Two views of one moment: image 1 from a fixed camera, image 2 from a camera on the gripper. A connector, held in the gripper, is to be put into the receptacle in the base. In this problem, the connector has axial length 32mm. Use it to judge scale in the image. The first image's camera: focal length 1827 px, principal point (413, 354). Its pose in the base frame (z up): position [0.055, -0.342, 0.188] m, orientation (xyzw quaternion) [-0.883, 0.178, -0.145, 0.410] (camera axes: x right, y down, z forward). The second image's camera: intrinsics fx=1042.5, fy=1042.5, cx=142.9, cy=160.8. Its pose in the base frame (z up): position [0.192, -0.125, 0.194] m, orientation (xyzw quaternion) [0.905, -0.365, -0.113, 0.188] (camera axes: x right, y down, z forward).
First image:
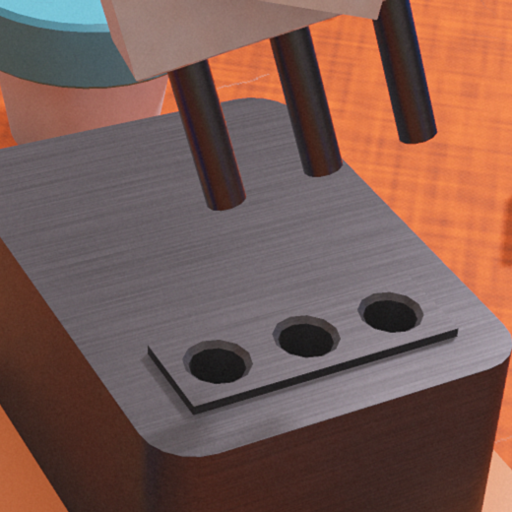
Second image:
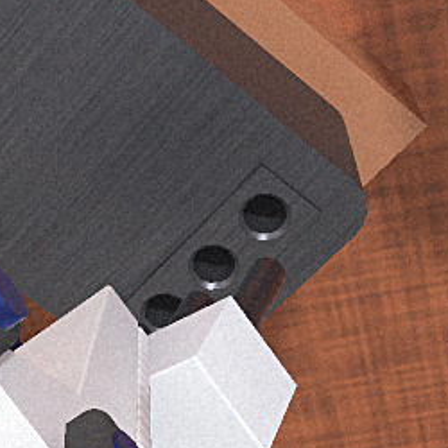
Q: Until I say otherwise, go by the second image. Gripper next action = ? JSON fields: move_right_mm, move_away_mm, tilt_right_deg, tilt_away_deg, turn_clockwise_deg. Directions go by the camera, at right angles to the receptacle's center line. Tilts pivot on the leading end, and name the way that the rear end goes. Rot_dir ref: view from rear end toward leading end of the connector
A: {"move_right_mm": 1.8, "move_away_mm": 5.9, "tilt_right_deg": 18, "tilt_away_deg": -1, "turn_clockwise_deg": -12}

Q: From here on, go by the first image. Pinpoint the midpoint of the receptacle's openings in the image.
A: (306, 336)

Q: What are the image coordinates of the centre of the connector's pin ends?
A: (323, 167)

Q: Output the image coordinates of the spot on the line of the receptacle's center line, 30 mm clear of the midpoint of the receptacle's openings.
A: (326, 125)

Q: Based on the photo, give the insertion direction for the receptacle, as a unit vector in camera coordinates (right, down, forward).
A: [-0.11, 0.78, 0.62]

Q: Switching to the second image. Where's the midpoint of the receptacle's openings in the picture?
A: (213, 267)

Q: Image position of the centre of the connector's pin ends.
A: (200, 305)

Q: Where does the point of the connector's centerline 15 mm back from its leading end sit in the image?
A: (161, 368)

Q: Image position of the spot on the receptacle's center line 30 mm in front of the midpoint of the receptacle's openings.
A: (211, 383)

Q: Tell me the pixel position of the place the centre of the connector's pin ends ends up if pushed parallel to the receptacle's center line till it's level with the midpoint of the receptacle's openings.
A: (202, 233)

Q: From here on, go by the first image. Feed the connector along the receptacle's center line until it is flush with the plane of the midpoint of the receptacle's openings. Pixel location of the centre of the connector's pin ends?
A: (310, 305)

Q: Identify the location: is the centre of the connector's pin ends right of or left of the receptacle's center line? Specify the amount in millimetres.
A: 0 mm
